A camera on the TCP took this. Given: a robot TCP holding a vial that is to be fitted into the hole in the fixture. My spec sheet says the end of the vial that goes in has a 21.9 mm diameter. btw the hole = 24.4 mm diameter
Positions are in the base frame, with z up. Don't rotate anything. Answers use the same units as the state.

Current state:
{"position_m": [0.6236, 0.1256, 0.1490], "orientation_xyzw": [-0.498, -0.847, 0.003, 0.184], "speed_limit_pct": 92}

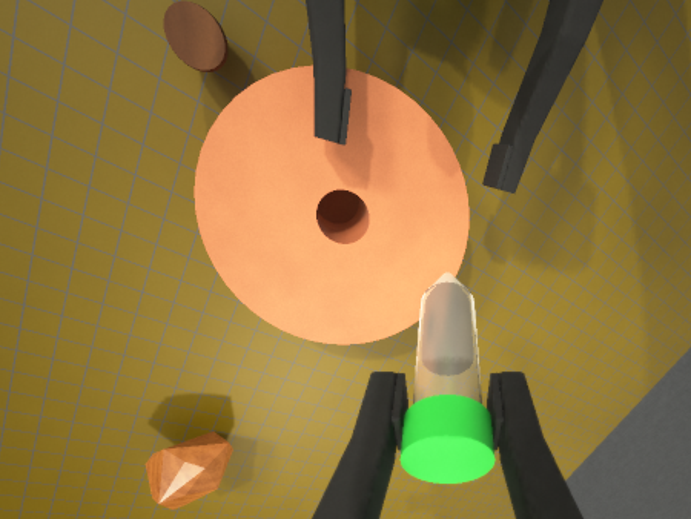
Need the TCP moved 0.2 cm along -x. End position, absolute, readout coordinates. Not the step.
[0.6216, 0.1256, 0.1490]
